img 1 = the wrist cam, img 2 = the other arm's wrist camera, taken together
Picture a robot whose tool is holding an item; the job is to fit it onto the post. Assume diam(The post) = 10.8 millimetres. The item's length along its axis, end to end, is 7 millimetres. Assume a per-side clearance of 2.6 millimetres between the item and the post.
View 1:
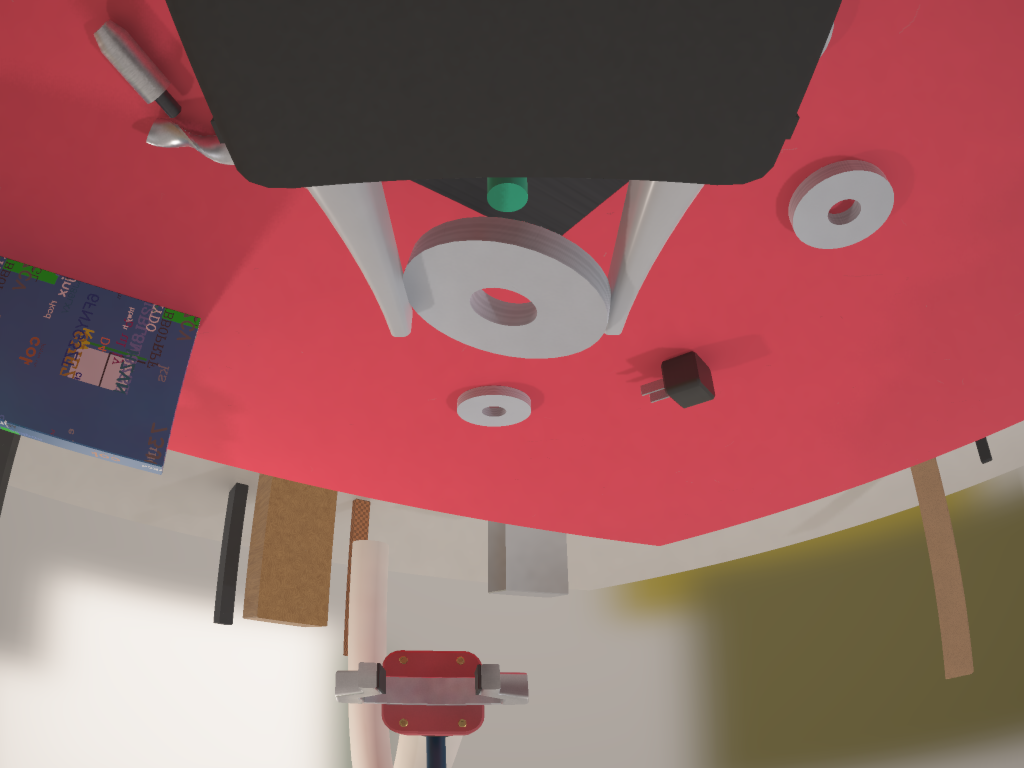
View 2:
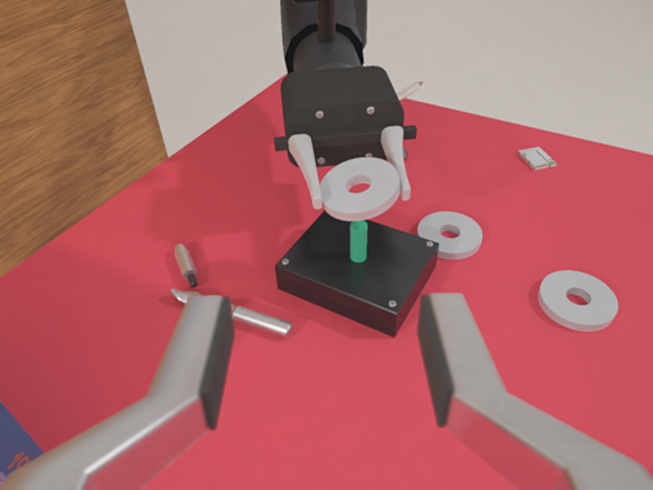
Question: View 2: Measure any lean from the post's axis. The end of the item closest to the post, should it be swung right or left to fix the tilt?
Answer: It should be swung left.
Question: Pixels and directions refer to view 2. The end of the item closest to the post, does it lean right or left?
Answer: It leans right.
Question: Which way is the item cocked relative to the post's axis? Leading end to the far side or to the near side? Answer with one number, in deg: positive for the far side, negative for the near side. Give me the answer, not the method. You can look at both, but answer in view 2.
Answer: 6
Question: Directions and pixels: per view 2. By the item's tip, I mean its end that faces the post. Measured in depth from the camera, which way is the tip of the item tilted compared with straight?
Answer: Away from the camera
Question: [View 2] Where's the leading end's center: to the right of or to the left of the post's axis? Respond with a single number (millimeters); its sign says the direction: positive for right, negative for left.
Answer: 0.6
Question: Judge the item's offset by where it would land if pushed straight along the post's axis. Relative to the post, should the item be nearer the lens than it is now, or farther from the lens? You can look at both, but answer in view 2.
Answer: Farther
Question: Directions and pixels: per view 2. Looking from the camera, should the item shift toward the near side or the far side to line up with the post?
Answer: Far side
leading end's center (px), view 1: (509, 284)
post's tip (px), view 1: (507, 197)
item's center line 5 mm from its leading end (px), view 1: (504, 301)
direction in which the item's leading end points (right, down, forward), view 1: [0.20, -0.89, 0.40]
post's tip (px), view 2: (358, 224)
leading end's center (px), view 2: (360, 192)
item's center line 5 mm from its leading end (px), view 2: (358, 186)
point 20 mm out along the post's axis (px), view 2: (359, 200)
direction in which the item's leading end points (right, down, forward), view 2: [0.23, 0.65, 0.72]
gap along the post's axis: 27.9 mm
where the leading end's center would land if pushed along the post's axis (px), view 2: (359, 226)
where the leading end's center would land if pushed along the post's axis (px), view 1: (508, 203)
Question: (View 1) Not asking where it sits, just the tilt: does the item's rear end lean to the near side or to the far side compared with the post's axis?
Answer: far side
